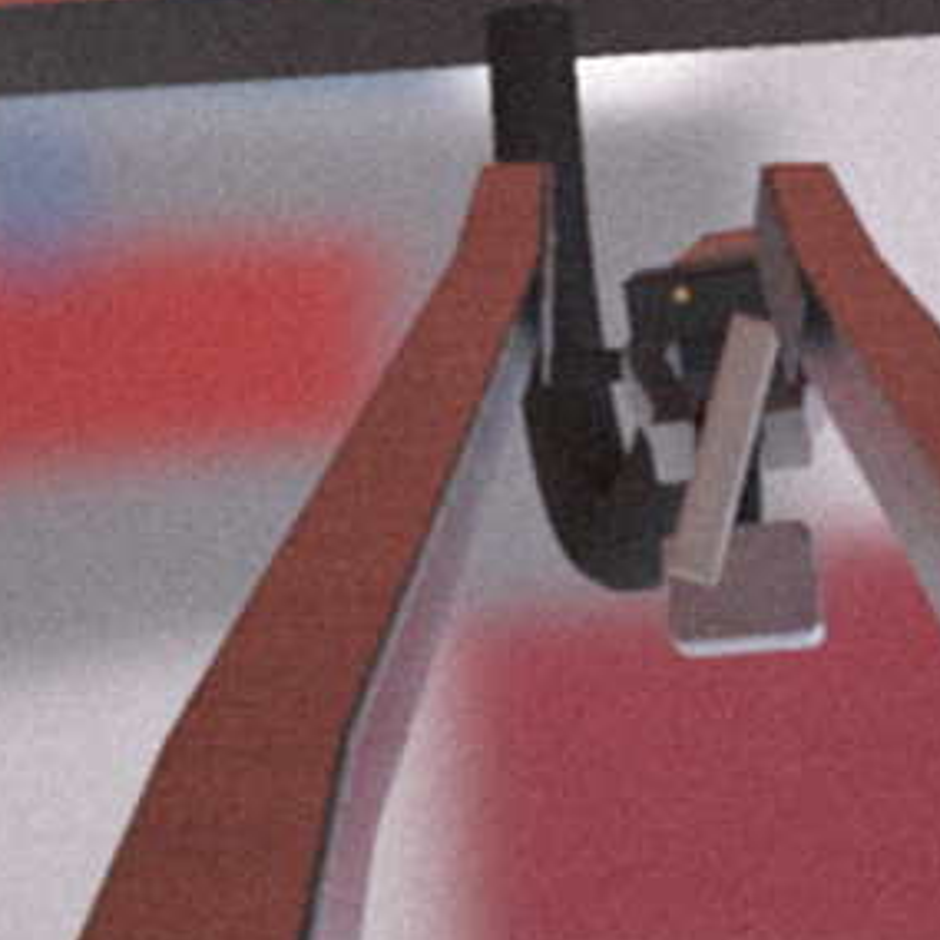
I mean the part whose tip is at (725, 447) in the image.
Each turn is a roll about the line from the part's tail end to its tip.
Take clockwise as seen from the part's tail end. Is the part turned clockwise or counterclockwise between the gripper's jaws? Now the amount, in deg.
Counterclockwise, 22°

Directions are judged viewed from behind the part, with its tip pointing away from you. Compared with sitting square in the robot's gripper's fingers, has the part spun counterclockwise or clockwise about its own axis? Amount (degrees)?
Counterclockwise, 22°
